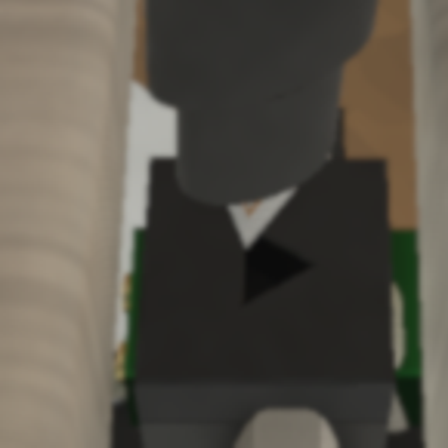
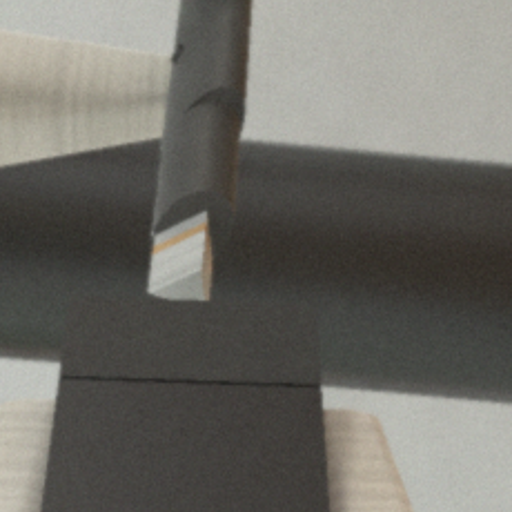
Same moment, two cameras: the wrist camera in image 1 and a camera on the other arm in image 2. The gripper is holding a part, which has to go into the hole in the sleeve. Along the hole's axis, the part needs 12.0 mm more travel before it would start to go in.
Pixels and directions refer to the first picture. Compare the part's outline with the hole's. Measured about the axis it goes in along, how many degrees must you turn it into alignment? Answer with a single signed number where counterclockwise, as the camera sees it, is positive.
-23 degrees

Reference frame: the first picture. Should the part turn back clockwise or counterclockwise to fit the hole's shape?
clockwise

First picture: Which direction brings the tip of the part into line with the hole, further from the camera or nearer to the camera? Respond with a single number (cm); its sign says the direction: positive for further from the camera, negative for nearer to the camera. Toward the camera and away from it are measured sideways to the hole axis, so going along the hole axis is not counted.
0.07

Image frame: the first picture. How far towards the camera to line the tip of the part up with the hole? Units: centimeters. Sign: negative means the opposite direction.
-0.07
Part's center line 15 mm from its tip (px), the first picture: [259, 101]
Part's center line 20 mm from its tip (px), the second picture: [199, 151]

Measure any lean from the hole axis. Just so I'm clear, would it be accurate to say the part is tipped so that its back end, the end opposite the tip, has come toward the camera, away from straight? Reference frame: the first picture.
No
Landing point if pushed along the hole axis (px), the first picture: [253, 272]
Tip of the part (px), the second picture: [185, 292]
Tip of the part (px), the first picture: [253, 206]
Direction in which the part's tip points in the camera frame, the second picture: [-0.05, 0.77, -0.64]

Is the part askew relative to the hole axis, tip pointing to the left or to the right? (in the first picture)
Left

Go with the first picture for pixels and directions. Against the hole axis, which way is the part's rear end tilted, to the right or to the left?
Right
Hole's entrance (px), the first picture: [267, 263]
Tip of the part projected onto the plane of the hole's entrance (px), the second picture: [181, 391]
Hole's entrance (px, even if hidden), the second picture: [190, 382]
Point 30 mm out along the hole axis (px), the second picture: [198, 159]
